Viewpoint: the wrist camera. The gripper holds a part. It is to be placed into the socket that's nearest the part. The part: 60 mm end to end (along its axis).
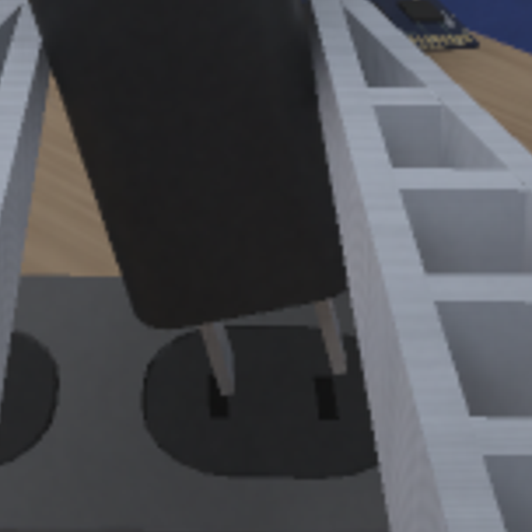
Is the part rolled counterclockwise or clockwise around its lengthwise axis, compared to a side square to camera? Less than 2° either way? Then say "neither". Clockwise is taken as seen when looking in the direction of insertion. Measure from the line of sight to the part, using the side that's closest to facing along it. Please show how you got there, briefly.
Across its leading end, its midline runs from [221, 378] to [344, 354]
Square to the camera, that would run from [222, 383] to [343, 348]
So it's rolled about 8° clockwise
Final answer: Clockwise
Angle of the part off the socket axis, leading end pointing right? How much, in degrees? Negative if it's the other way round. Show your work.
Leading end at [282, 366]
30 mm back along its center line: [218, 148]
If it were straight, that would be at [288, 139]
The difference has a component of 69.8 px left
At about 9.58 px/mm, that's 69.8 / 9.58 = 7.3 mm
Its tail end leans asin(7.3 / 30) = 14° that way, so its leading end points right
Final answer: 14
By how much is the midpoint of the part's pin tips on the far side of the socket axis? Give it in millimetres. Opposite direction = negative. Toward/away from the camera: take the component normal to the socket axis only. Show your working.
Leading end at [282, 366], socket at [272, 396]
Gap along the axis ≈ 8.9 mm
Pushed straight in, it lands at [281, 427]
Its miss has a component of 30.1 px toward the camera
Scale that way ≈ 6.29 px/mm
Offset = 30.1 / 6.29 = 4.8 mm
Final answer: -4.8
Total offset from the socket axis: 4.9 mm
